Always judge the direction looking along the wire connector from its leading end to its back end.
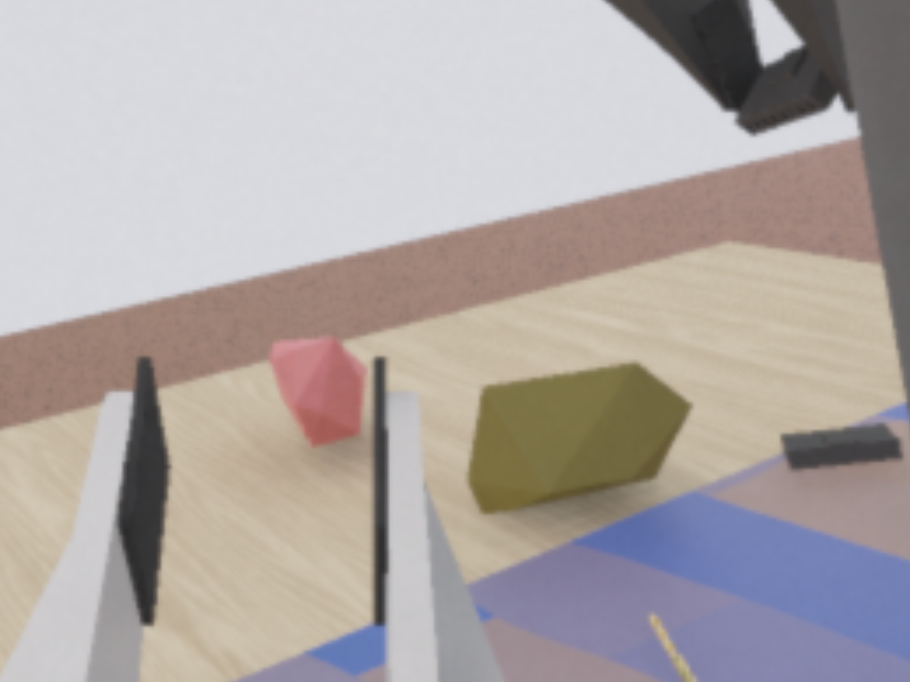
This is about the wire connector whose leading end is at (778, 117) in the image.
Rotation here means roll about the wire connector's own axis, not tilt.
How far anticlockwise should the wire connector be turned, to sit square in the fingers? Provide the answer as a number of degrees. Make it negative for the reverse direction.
-18.7
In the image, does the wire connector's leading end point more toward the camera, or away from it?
toward
